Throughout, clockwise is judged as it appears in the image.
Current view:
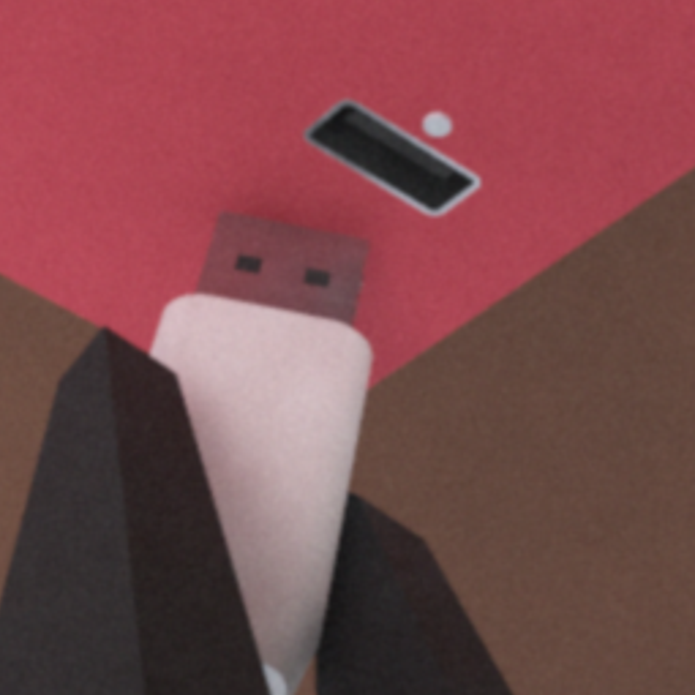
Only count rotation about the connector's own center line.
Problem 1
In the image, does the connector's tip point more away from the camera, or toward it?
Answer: away
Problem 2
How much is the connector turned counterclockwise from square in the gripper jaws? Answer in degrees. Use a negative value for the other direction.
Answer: 30.9
